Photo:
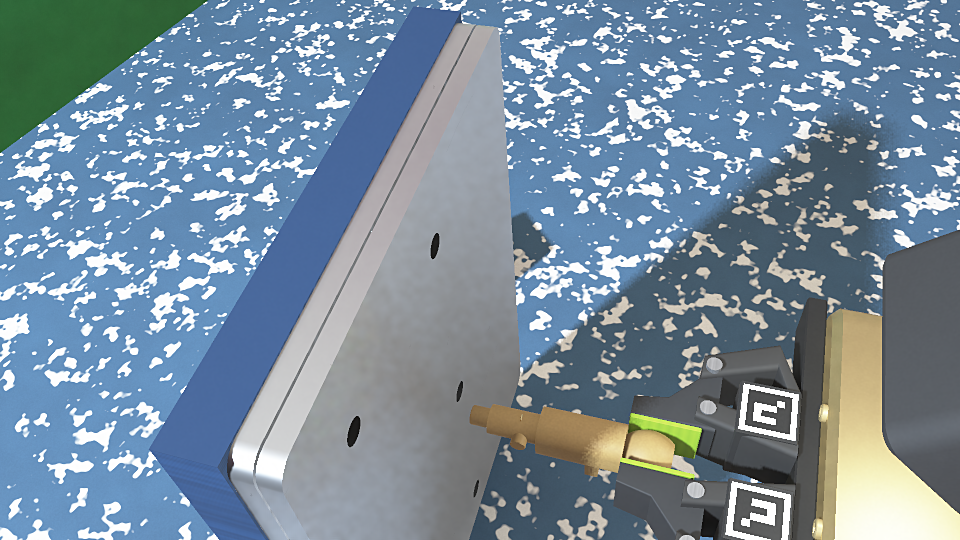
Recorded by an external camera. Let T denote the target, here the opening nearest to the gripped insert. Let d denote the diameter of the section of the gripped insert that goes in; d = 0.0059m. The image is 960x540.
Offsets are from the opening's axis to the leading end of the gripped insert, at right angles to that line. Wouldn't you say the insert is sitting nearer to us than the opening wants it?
Yes
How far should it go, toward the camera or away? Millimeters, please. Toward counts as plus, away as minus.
-8 mm
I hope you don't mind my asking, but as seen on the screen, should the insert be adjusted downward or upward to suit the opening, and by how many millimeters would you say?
Upward, 6 mm
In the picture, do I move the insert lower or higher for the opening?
Move it higher in the picture.
